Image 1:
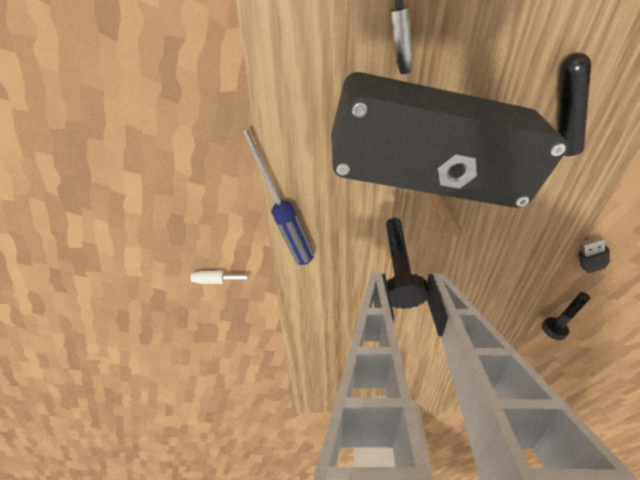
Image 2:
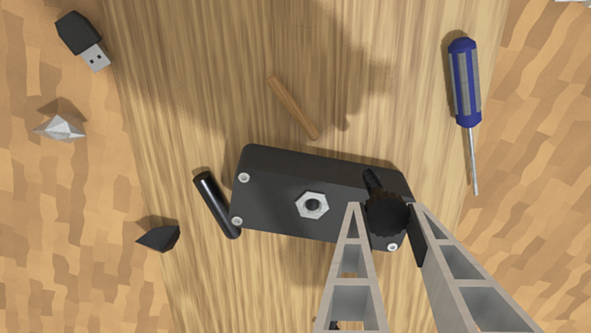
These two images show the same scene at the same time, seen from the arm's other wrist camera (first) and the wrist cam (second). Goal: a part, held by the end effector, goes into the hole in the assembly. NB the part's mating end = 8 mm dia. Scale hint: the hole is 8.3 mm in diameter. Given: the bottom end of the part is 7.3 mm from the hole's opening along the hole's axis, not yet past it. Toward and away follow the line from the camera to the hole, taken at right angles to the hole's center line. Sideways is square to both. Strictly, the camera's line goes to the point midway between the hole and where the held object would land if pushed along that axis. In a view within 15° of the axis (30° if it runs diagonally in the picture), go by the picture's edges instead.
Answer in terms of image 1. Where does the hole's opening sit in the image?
(458, 172)
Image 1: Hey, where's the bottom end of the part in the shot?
(393, 222)
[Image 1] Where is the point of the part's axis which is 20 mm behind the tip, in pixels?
(398, 252)
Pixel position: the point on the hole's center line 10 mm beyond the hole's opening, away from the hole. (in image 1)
(463, 184)
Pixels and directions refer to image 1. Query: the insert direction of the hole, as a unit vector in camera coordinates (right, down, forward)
[0.00, -0.67, 0.74]
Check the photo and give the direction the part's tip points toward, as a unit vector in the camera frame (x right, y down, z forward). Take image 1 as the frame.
[0.00, -0.75, 0.66]
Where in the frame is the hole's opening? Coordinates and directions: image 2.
(312, 206)
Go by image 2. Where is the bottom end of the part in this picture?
(369, 174)
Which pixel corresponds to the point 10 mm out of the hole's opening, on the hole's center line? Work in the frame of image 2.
(312, 216)
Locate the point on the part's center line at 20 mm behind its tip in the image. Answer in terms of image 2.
(376, 191)
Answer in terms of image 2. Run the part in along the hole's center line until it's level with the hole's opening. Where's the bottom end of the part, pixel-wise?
(367, 167)
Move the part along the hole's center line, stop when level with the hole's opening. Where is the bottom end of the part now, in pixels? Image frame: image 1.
(391, 213)
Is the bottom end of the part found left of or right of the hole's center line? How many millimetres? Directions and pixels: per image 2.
33.3 mm right
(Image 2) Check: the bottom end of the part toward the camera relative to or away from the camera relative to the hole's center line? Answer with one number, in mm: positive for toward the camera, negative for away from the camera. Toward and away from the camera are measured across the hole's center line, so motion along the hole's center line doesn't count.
19.1
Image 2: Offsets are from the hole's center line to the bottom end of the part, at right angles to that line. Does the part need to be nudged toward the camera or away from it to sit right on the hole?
Away from it
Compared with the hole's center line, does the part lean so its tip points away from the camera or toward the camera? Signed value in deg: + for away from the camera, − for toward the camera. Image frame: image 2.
7
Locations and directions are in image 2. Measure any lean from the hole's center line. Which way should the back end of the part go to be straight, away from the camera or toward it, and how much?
Away from the camera, 7 degrees.
